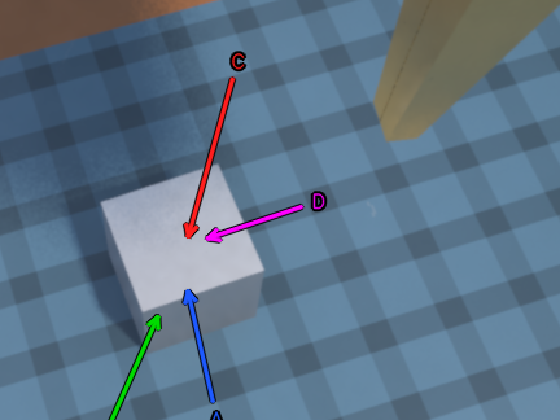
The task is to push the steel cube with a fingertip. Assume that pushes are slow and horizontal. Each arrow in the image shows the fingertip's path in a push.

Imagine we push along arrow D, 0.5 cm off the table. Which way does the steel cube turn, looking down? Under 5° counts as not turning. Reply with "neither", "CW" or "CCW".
CCW
